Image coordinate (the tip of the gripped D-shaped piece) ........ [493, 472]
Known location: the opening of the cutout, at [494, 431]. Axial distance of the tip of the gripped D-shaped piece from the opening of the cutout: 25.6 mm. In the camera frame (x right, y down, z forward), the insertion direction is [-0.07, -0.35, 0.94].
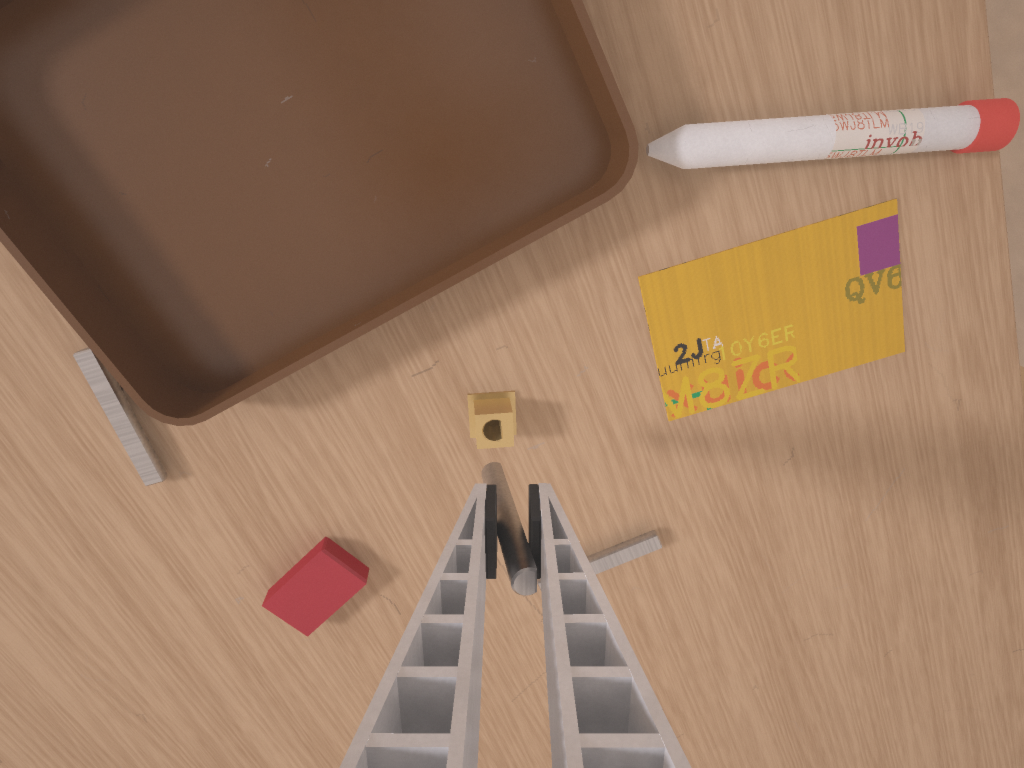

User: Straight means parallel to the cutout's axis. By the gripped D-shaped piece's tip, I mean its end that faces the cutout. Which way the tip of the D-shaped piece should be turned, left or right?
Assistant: It should be turned to the right.
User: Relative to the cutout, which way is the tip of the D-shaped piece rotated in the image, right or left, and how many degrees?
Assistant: Left, 5.1 degrees
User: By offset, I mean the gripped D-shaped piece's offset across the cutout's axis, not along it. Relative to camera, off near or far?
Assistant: Far
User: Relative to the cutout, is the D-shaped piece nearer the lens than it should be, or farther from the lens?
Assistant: Farther
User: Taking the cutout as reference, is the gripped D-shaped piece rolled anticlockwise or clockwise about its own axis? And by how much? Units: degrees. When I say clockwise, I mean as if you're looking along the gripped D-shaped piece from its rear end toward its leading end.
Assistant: 1.7° clockwise
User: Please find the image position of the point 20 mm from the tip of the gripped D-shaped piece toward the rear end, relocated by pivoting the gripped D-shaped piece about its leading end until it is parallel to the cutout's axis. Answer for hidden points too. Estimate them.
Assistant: [498, 510]
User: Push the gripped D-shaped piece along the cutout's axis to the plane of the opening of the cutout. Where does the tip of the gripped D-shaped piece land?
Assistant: [488, 433]
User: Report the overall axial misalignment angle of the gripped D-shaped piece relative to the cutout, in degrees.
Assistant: 5.1
